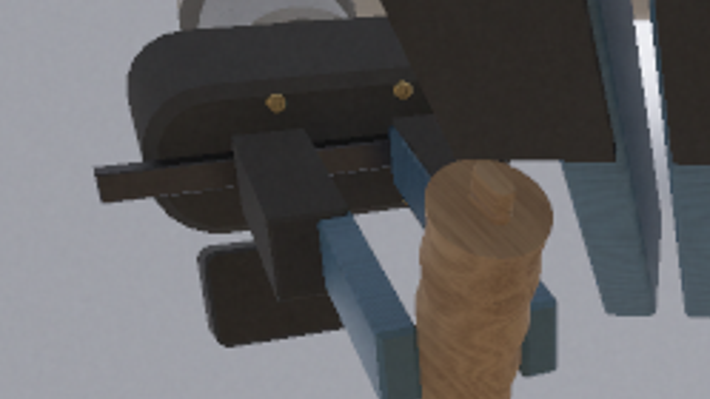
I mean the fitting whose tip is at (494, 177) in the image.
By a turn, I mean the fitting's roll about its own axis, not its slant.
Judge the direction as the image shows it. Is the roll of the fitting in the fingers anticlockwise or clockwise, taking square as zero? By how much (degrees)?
Anticlockwise, 22 deg
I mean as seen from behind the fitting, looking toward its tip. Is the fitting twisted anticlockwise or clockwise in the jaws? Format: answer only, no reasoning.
Clockwise
